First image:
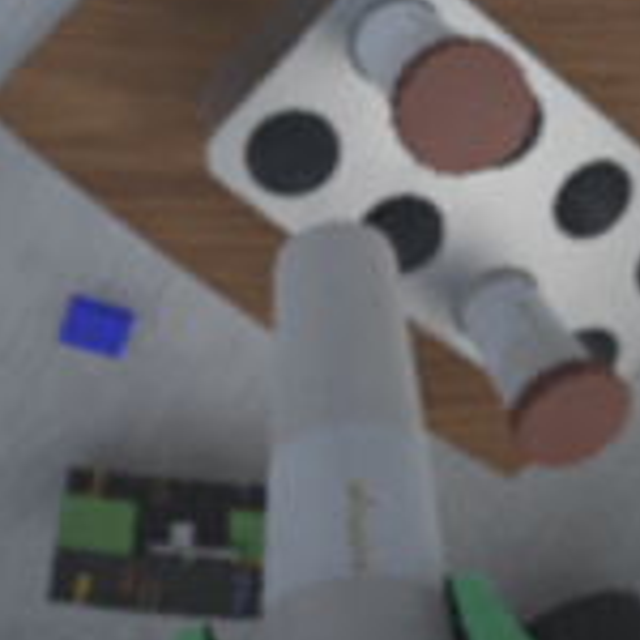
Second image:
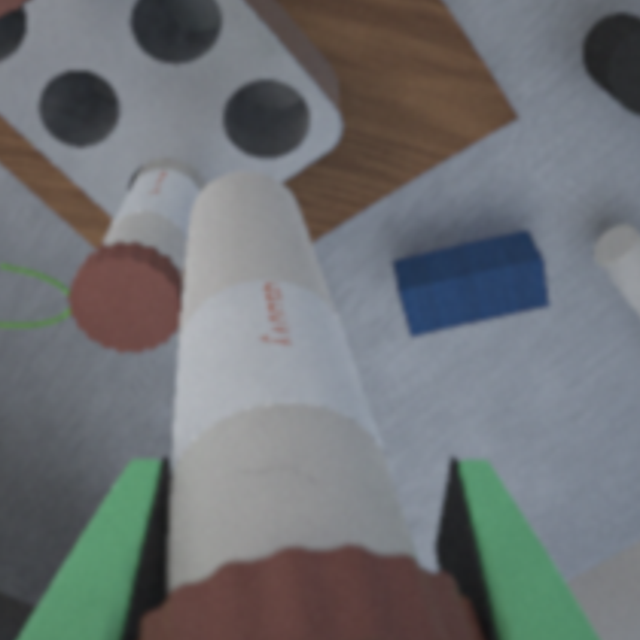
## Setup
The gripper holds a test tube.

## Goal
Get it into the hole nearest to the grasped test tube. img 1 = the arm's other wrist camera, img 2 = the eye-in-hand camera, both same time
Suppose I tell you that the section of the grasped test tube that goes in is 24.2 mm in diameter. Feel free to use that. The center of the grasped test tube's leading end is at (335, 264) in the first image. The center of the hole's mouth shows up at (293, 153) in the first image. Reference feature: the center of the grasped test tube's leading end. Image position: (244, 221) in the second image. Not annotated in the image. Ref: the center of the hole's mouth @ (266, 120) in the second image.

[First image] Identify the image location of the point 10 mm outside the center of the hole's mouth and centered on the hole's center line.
(297, 166)

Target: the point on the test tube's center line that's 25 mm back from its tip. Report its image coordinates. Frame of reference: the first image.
(340, 339)

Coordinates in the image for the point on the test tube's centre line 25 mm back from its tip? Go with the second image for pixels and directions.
(250, 264)

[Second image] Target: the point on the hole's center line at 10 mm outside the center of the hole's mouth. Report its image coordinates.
(264, 130)

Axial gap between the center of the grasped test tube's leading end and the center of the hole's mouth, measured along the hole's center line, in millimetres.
Can't tell exactly from this far: probably 51 to 73 mm. A closer look would help.

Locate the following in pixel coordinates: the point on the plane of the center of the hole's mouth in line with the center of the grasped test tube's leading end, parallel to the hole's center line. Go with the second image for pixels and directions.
(263, 120)

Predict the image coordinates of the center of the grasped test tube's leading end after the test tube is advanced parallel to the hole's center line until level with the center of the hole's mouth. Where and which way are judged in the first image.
(296, 152)

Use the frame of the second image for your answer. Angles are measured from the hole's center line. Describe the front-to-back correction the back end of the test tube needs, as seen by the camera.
Leaning away from the camera

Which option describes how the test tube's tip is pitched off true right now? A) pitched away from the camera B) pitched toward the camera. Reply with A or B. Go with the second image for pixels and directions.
A

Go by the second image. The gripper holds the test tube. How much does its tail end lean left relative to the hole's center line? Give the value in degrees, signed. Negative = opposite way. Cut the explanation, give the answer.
-6
